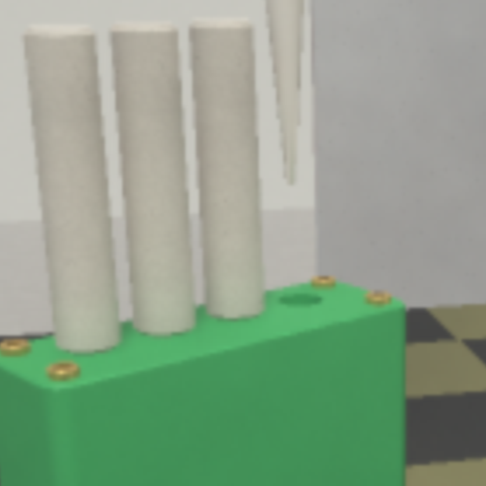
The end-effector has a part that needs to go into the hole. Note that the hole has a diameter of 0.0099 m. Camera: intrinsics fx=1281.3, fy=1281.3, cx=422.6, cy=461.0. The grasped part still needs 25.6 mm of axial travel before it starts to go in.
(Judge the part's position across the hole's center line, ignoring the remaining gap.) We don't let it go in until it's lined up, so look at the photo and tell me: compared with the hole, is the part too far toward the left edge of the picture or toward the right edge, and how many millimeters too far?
Toward the left edge, 1.2 mm

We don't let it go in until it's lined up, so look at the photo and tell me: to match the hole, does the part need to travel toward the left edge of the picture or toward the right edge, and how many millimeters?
Toward the right edge, 1.2 mm

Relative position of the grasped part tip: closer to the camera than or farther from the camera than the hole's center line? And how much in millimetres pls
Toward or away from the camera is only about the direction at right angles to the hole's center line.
Hard to tell from this view: probably between 5.0 mm closer and 7.0 mm farther. A closer look or another angle would help.

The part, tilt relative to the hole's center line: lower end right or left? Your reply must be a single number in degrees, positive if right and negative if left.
0

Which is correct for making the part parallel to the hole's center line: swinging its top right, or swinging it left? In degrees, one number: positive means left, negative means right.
0

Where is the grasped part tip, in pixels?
(290, 183)

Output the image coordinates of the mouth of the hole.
(300, 299)

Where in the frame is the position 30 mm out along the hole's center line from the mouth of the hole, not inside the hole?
(296, 161)

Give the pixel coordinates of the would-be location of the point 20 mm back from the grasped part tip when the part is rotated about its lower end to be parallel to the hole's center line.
(287, 86)

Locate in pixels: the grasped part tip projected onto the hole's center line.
(296, 182)

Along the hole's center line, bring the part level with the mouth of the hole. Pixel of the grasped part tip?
(294, 301)
